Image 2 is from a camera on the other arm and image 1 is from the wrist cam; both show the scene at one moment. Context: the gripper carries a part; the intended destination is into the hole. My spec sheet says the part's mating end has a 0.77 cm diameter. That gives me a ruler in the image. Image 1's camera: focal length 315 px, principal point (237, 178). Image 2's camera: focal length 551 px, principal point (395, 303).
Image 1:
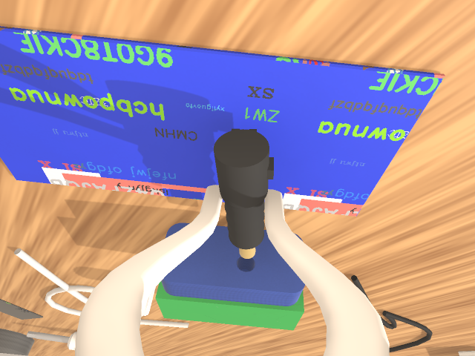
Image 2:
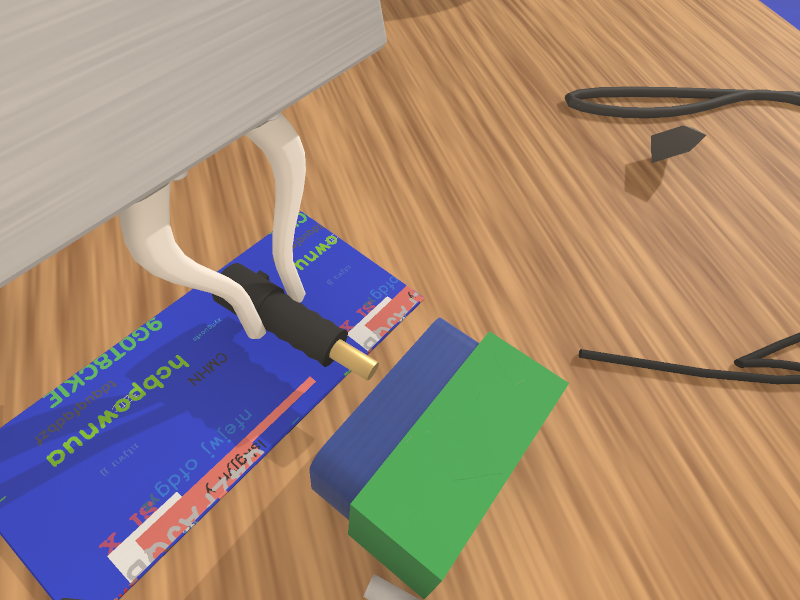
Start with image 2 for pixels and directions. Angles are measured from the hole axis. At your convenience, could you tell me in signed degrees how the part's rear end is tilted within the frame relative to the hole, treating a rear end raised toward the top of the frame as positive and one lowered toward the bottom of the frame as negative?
-4.6°
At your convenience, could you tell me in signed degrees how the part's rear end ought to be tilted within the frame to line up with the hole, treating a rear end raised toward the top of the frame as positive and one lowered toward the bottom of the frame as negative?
+4.6°
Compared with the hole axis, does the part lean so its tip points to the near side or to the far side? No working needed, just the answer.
Far side
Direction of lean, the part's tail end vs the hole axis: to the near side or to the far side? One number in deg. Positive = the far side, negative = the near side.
-2.1
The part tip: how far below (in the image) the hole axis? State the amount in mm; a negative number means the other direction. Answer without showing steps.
0.6
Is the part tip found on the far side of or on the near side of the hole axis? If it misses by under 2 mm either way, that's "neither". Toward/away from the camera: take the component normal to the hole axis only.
neither
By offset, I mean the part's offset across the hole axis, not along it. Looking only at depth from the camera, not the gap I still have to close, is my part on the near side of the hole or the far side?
It's on the far side.
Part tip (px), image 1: (247, 251)
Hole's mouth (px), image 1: (246, 262)
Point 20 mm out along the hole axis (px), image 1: (248, 242)
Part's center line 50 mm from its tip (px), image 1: (243, 183)
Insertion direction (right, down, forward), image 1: [-0.04, 0.66, 0.75]
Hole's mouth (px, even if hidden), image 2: (391, 383)
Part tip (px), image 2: (373, 371)
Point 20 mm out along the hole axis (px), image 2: (348, 351)
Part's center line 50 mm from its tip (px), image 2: (263, 304)
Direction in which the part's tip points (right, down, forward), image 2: [0.84, 0.48, -0.25]
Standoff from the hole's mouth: 8.3 mm
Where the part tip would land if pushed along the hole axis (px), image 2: (391, 384)
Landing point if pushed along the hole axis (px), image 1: (246, 259)
